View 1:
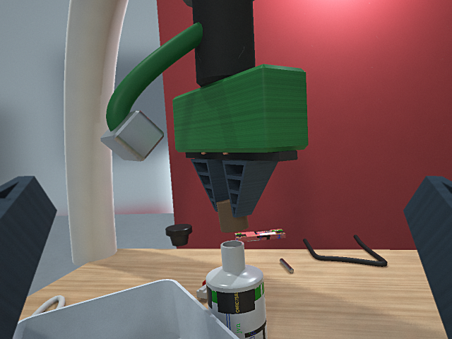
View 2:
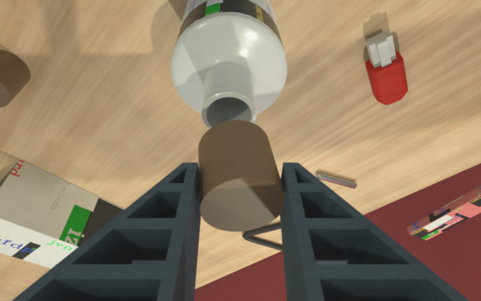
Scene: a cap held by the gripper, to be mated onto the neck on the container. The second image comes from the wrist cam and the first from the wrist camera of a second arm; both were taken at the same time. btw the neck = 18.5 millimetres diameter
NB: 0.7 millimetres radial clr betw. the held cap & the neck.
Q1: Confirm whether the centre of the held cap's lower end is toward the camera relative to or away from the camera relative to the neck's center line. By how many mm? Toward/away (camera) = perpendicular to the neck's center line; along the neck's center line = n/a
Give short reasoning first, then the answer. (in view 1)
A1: View 1: leading end at (235, 228), neck at (232, 243)
View 2: leading end at (233, 148), neck at (229, 116)
Let g be the gap along the axis, d the offset away from view 1's camera, and s the offset to the right in view 1
s ≈ 3.0 mm
In view 1 it looks 11.3 mm out along the axis: 0.95 g + 0.3 d = 11.3
In view 2 it looks 1.6 mm across the axis (right is positive): 0.86 d - 0.5 s = 1.6
Solving: g = 10.8 mm, d = 3.6 mm
Answer: away, 3.6 mm
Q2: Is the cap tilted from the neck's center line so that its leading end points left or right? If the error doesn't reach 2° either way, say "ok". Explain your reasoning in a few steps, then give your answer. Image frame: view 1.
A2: Leading end at (235, 228)
10 mm back along its center line: (232, 216)
If it were straight, that would be at (234, 216)
The difference has a component of 1.2 px left
At about 1.25 px/mm, that's 1.2 / 1.25 = 1.0 mm
Its rear end leans asin(1.0 / 10) = 6° that way, so its leading end points right
Answer: right
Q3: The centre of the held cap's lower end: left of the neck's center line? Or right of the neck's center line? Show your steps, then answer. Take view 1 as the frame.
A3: Leading end at (235, 228), neck at (232, 243)
Gap along the axis ≈ 10.7 mm
Pushed straight on, it lands at (235, 242)
Its miss has a component of 3.8 px right
Scale that way ≈ 1.26 px/mm
Offset = 3.8 / 1.26 = 3.0 mm
Answer: right
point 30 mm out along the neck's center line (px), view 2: (228, 188)
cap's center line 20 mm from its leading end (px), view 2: (242, 197)
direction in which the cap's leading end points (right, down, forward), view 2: [-0.13, -0.67, 0.73]
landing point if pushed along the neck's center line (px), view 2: (233, 126)
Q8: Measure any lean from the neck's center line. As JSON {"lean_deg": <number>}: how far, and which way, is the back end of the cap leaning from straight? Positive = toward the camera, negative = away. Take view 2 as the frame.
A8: {"lean_deg": 3}
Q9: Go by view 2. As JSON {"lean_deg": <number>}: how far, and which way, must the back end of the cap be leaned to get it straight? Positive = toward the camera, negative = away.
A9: {"lean_deg": -3}
